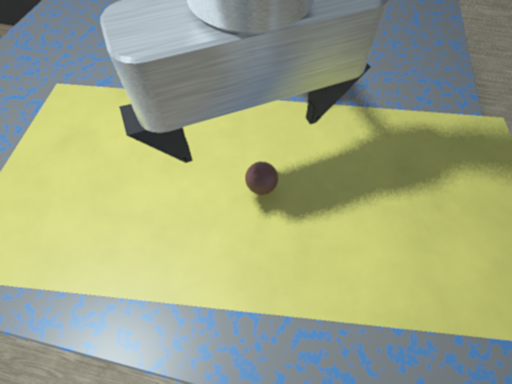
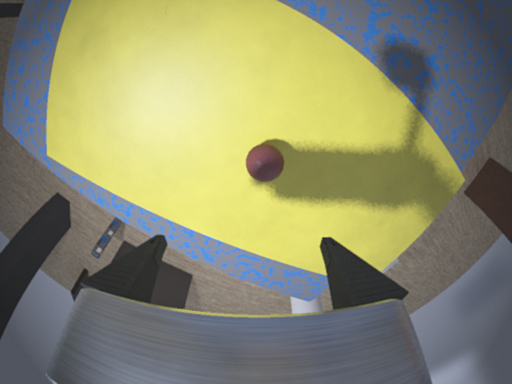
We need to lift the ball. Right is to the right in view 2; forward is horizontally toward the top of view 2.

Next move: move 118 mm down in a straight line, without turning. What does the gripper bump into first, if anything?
The table
